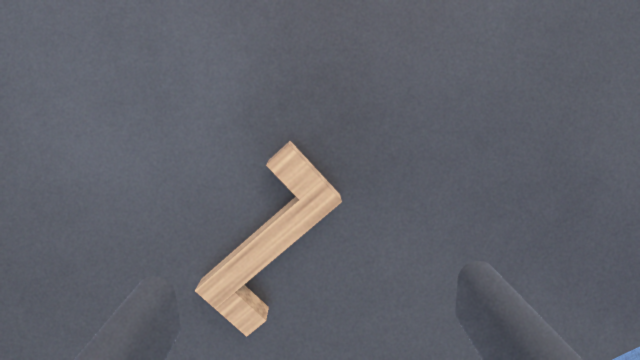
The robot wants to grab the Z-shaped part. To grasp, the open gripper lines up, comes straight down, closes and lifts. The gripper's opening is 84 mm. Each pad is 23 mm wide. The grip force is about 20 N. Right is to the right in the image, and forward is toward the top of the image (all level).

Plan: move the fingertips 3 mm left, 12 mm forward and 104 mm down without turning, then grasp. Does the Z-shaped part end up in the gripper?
Yes
